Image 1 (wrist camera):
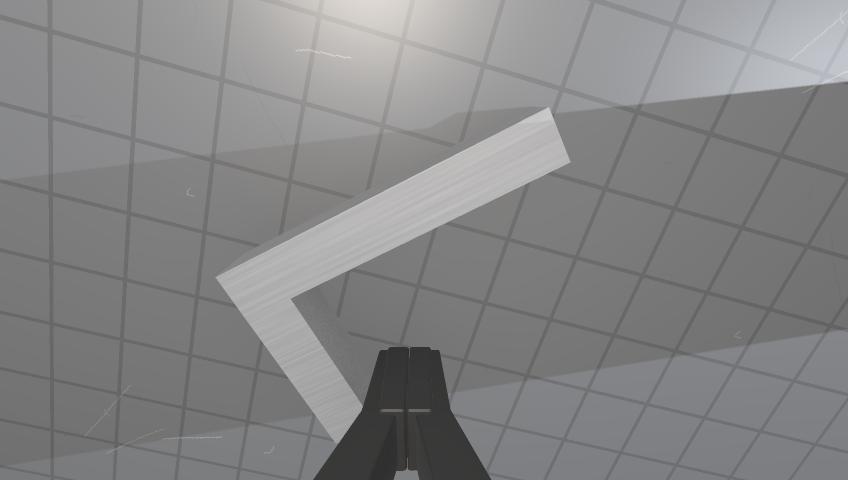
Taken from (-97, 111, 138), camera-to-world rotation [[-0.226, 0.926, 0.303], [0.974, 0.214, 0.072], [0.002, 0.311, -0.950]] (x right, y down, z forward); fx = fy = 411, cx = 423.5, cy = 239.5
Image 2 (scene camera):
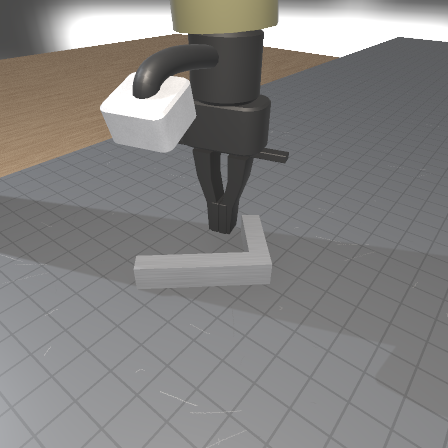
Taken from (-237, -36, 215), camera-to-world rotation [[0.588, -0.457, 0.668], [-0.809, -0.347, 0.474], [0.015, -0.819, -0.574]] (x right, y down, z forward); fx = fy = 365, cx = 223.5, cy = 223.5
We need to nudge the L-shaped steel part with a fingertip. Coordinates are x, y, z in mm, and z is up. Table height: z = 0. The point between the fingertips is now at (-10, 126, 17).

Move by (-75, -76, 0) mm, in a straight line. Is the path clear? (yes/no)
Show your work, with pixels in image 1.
Path of the gripper's tip: (409, 372) to (198, 94)
Height above the table: 17 mm to 17 mm
After 33 mm, a finger hits the L-shaped steel part at (319, 282).
Answer: no
